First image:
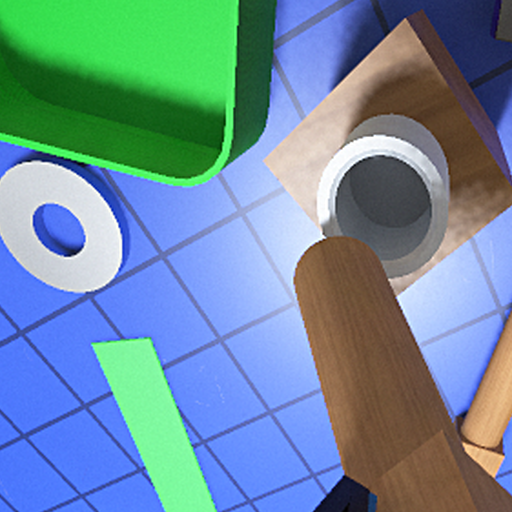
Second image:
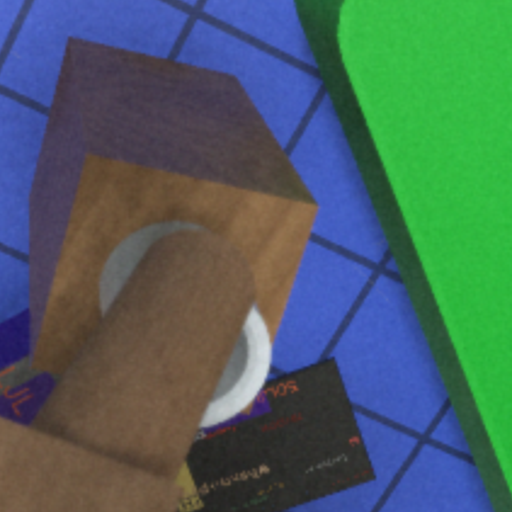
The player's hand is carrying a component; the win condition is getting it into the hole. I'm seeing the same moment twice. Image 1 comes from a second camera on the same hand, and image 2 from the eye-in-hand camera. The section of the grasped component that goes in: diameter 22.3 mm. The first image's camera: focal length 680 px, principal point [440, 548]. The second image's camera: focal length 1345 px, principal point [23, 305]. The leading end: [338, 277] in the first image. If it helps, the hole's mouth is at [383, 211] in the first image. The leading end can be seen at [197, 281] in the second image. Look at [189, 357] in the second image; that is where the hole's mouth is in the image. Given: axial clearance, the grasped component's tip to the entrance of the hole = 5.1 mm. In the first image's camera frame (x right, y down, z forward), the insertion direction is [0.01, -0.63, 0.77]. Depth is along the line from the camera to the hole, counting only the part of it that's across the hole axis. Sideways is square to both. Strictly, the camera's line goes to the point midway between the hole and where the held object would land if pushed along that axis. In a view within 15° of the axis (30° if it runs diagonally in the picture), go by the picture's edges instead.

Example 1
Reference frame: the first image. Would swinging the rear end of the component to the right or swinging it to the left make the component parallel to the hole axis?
left

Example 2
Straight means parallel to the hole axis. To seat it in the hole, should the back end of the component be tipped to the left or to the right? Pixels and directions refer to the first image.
left

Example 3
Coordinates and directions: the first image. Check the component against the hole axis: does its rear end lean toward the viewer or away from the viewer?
away

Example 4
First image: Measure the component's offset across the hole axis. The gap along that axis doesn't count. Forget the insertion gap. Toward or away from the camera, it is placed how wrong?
Too far away from the camera

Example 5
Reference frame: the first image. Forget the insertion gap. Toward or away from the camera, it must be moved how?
Toward the camera
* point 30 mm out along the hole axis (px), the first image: [371, 247]
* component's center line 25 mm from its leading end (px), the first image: [357, 331]
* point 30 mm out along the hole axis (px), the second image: [209, 429]
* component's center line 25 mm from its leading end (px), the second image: [166, 338]
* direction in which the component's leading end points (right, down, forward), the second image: [0.33, -0.40, 0.85]
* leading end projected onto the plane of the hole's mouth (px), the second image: [194, 271]
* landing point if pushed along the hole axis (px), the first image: [340, 270]

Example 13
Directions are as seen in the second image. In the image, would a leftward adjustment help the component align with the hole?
Yes
